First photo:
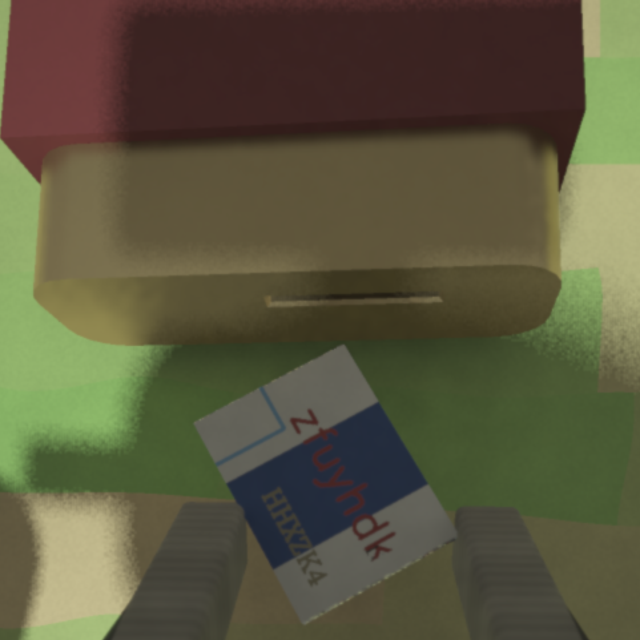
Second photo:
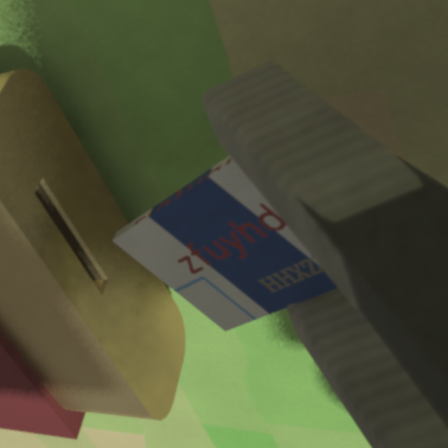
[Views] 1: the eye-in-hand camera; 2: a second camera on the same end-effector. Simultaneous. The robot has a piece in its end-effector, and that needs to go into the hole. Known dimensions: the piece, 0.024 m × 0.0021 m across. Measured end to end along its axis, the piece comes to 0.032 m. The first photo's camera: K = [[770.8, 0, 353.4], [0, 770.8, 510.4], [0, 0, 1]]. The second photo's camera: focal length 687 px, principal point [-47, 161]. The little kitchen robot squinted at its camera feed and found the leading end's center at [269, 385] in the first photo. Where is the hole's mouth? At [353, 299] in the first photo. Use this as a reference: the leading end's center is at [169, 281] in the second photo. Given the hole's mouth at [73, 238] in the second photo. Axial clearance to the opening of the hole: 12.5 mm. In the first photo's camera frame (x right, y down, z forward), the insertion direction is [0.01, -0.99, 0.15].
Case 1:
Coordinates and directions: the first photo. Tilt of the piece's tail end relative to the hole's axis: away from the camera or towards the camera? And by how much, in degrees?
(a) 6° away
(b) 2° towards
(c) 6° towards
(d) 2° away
c
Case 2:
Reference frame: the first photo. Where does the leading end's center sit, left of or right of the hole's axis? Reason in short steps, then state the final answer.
Leading end at [269, 385], hole at [353, 299]
Gap along the axis ≈ 12.5 mm
Pushed straight in, it lands at [271, 301]
Its miss has a component of 81.6 px left
Scale that way ≈ 6.97 px/mm
Offset = 81.6 / 6.97 = 11.7 mm
Final answer: Left
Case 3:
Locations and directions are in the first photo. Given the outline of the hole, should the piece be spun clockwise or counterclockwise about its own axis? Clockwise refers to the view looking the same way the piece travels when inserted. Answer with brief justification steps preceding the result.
Across its leading end, its midline runs from [194, 424] to [343, 346]
Matched to the hole, that would run from [196, 427] to [343, 343]
So it's rolled about 5° clockwise
Final answer: Counterclockwise
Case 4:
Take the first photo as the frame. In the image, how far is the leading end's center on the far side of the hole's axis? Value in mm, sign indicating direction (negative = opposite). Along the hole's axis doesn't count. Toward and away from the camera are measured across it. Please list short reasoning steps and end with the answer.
The first photo: leading end at [269, 385], hole at [353, 299]
The second photo: leading end at [169, 281], hole at [73, 238]
Let g be the gap along the axis, d the offset away from the first photo's camera, and s the offset to the right in the first photo
s ≈ -11.7 mm
In the first photo it looks 11.9 mm out along the axis: 0.91 g + 0.41 d + 0.02 s = 11.9
In the second photo it looks 8.2 mm across the axis (down is positive): -0.6 d - 0.8 s = 8.2
Solving: g = 12.5 mm, d = 1.9 mm
Final answer: +1.9
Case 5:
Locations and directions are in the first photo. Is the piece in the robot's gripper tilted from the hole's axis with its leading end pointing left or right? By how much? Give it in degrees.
Left, 29°
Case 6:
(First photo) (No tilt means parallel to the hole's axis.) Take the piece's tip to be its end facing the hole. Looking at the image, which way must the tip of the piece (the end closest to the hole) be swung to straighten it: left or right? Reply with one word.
right
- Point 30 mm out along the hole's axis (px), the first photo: [351, 506]
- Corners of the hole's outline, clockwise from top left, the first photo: [267, 297], [439, 292], [439, 300], [270, 305]
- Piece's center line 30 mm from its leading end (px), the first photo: [374, 567]
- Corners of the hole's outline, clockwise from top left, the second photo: [42, 182], [106, 279], [102, 291], [37, 193]
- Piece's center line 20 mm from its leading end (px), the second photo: [258, 236]
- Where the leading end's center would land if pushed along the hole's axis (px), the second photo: [103, 283]
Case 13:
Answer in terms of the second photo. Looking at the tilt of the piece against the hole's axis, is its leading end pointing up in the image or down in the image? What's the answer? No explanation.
Down
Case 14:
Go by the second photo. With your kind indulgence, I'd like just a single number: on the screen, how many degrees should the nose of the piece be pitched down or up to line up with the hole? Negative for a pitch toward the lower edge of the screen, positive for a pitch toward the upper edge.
+19°
